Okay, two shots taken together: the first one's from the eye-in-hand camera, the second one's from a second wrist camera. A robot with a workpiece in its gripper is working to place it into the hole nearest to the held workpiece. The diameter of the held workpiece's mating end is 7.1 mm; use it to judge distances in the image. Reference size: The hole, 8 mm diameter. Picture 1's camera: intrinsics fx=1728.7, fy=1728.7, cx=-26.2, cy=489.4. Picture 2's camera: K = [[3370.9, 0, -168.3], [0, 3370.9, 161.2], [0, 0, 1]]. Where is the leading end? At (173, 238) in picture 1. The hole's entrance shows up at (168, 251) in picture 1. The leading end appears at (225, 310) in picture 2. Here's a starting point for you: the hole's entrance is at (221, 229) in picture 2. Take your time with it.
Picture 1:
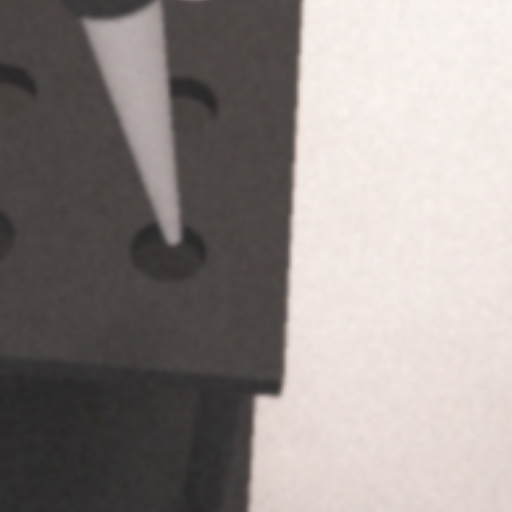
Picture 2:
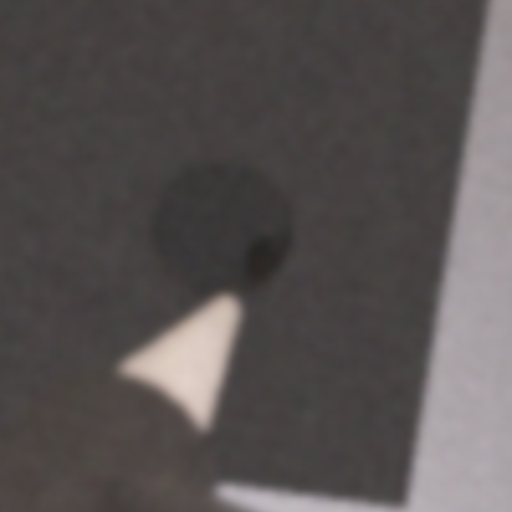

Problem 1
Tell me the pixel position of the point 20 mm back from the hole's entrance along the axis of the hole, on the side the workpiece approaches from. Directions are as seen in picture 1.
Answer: (182, 123)
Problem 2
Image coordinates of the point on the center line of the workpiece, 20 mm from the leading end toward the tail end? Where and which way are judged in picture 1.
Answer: (142, 103)
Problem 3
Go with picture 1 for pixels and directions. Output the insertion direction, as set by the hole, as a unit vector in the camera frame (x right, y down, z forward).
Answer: [0.03, 0.48, 0.88]
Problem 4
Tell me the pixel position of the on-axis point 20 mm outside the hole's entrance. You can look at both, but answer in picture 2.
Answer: (244, 311)
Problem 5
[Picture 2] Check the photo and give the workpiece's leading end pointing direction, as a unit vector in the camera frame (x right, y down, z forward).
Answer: [0.26, -0.16, 0.95]
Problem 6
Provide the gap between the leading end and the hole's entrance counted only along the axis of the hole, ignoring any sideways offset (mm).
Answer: 6.4
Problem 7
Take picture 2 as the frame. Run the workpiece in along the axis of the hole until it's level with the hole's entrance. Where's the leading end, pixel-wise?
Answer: (219, 284)
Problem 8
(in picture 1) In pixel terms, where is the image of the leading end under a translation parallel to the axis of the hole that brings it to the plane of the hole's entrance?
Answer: (169, 276)
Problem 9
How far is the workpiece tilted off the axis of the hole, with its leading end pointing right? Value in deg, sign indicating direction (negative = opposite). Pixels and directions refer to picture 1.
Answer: 12
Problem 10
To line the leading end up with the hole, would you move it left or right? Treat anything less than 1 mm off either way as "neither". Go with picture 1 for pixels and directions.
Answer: neither
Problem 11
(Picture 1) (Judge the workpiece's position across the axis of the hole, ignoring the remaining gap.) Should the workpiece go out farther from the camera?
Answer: Yes
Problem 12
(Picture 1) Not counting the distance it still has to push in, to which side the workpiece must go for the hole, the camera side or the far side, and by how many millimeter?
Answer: To the far side, 3.1 mm.
